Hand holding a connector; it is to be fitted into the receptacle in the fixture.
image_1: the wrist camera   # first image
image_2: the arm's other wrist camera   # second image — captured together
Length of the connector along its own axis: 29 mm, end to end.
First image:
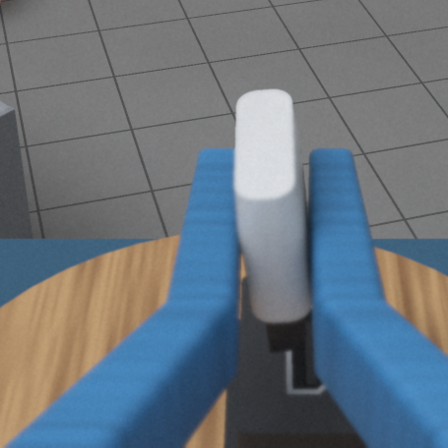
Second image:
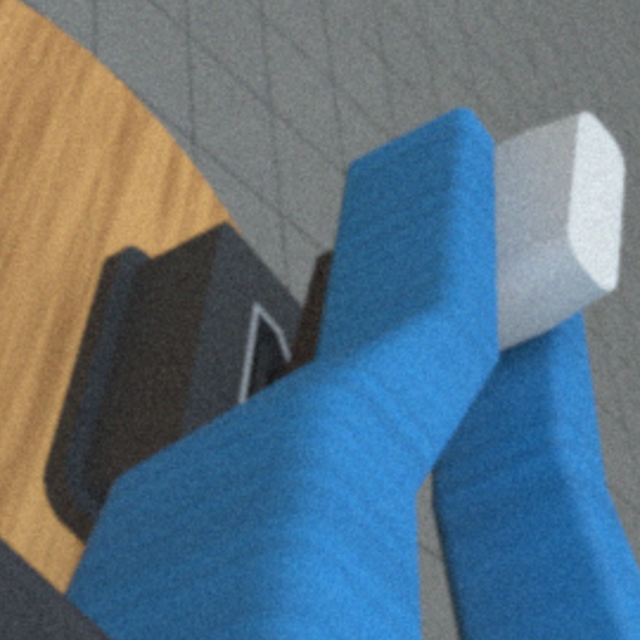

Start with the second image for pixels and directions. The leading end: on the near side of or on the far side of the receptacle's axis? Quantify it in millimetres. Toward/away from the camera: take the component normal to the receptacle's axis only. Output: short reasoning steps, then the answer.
The second image: leading end at (315, 330), receptacle at (266, 385)
The first image: leading end at (287, 306), receptacle at (310, 347)
Let g be the gap along the axis, d the offset away from the second image's camera, and s the offset downward in the second image
s ≈ -2.4 mm
In the second image it looks 5.7 mm out along the axis: 0.89 g + 0.45 d = 5.7
In the first image it looks -3.0 mm across the axis (right is positive): 0.54 d + 0.84 s = -3.0
Solving: g = 7.3 mm, d = -1.8 mm
Answer: Near side, 1.8 mm
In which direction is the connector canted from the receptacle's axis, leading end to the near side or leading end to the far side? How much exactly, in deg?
Far side, 10°
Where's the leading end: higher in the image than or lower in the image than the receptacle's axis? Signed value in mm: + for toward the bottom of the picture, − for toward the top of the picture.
-2.4
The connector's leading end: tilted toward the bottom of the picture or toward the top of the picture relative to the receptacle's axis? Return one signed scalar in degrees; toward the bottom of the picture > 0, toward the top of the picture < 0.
0
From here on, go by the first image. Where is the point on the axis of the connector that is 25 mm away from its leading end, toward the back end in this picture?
(268, 168)
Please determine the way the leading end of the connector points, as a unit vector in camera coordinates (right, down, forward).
[0.10, 0.76, 0.64]
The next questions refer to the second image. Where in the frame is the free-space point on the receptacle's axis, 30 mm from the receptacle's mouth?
(563, 244)
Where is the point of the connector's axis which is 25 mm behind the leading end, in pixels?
(553, 218)
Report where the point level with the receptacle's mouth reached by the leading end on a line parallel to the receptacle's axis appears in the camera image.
(246, 364)
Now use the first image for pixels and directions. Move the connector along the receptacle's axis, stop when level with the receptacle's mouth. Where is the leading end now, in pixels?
(287, 348)
